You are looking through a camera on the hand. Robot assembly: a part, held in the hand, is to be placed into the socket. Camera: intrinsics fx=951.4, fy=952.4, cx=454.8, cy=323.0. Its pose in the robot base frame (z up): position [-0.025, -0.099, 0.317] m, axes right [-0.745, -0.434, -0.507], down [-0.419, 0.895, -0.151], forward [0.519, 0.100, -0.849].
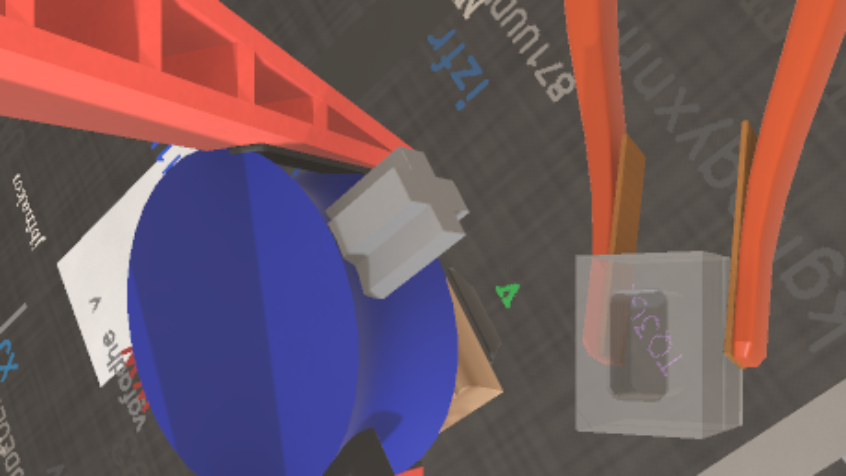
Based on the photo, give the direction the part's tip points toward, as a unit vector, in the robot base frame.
[0.02, -0.16, -0.99]

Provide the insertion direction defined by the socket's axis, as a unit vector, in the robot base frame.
[0.06, -0.14, -0.99]

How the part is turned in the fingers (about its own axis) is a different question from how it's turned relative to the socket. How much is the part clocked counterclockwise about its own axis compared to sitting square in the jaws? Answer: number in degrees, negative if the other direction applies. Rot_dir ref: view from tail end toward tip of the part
+30.8

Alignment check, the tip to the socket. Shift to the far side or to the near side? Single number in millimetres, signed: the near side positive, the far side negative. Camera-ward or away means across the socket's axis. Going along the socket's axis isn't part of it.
+17

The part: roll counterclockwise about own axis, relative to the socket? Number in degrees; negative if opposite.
+30.8

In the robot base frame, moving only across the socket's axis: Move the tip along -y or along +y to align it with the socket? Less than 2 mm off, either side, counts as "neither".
-y

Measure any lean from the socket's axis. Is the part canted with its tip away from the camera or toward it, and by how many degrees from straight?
Tip toward the camera, 2.5°

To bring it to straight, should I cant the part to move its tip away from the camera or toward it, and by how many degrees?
Tip away from the camera, 2.5°

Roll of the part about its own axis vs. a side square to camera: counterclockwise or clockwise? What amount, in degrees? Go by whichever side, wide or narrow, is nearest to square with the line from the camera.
30.8° counterclockwise
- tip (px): (475, 322)
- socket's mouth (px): (636, 344)
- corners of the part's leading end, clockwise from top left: (449, 301), (472, 285), (502, 343), (478, 359)
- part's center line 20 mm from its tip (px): (388, 322)
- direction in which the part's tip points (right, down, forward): [0.55, 0.00, 0.83]
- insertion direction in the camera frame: [0.52, 0.00, 0.86]

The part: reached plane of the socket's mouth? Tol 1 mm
no
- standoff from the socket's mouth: 19 mm
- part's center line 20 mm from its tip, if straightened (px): (394, 322)
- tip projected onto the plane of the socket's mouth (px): (534, 322)
